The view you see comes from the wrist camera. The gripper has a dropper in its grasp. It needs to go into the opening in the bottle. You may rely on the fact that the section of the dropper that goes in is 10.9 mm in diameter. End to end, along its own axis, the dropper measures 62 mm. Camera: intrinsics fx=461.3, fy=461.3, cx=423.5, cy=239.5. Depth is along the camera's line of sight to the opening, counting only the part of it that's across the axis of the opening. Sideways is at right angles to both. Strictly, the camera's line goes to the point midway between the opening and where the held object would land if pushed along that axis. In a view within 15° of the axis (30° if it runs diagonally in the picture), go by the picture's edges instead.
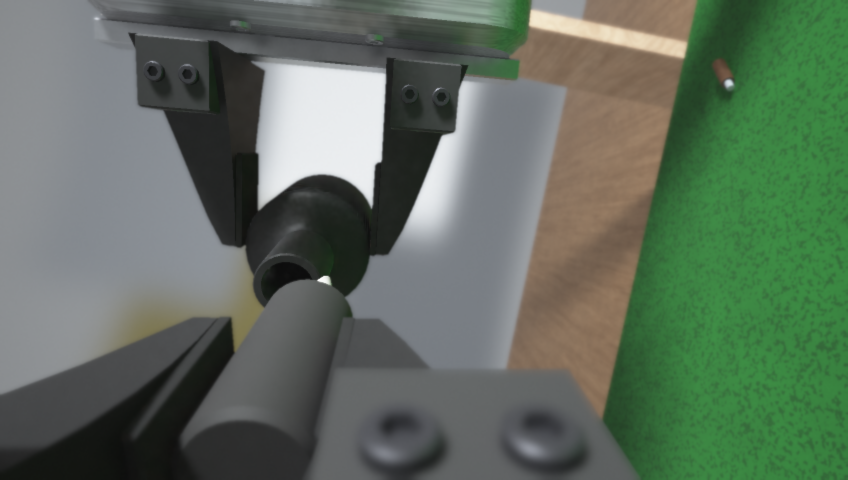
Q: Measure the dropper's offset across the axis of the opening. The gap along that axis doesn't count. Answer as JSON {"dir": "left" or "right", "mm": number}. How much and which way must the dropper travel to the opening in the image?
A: {"dir": "left", "mm": 7.6}
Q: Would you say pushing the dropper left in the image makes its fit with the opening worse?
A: No
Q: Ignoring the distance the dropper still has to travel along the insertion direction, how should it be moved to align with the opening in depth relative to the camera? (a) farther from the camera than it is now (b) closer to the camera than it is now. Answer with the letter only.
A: a
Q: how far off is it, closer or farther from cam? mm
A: closer, 5.7 mm
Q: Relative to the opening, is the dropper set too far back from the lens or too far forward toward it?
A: Too far forward toward the lens, 5.7 mm.
